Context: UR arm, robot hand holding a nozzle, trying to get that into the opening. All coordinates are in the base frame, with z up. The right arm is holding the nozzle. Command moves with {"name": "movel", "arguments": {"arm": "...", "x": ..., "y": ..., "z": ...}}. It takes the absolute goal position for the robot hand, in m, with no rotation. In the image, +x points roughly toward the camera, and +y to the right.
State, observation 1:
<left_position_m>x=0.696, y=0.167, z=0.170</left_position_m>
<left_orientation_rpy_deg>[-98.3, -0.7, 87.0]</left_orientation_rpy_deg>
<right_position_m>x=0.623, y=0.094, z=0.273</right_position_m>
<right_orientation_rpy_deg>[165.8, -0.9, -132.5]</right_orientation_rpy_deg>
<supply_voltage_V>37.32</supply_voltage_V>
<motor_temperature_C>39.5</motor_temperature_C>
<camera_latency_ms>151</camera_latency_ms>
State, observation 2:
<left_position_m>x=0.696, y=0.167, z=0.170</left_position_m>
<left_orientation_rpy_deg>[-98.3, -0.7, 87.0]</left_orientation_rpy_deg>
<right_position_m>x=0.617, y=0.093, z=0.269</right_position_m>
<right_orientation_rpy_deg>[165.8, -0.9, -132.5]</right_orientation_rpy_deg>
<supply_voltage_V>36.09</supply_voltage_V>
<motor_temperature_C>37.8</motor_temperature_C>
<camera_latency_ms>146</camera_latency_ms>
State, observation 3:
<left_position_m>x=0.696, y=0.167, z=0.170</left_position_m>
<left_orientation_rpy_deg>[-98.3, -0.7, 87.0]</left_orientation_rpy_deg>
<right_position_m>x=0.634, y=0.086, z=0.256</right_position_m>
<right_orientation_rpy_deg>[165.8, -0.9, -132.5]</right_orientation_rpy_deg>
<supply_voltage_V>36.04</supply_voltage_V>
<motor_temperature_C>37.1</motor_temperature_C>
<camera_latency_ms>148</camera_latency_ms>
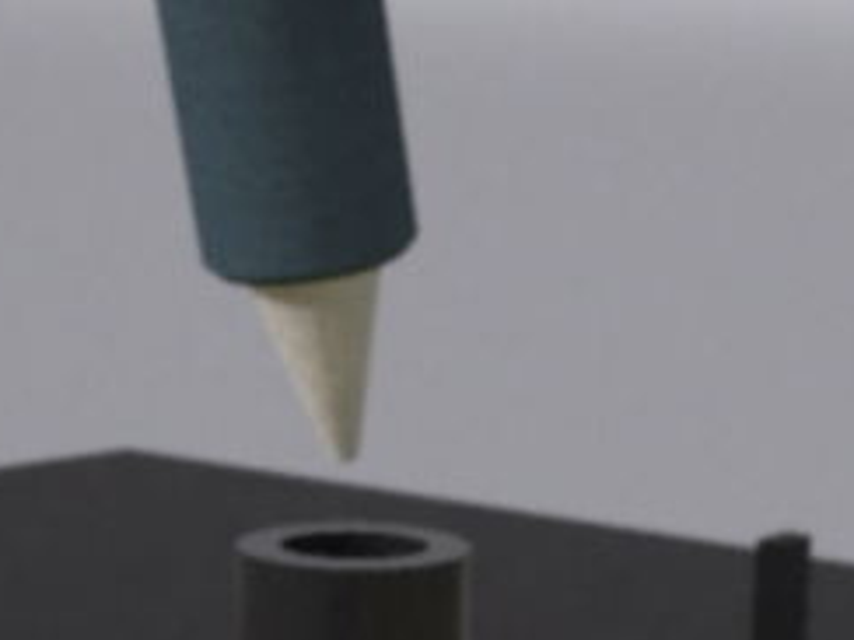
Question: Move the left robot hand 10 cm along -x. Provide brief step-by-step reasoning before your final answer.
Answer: Now at x=0.696, y=0.167, z=0.170
Move by x=-0.100, y=0.000, z=0.000
x: 0.696 - 0.100 = 0.596
y: 0.167 + 0.000 = 0.167
z: 0.170 + 0.000 = 0.170
Answer: {"name": "movel", "arguments": {"arm": "left", "x": 0.596, "y": 0.167, "z": 0.170}}
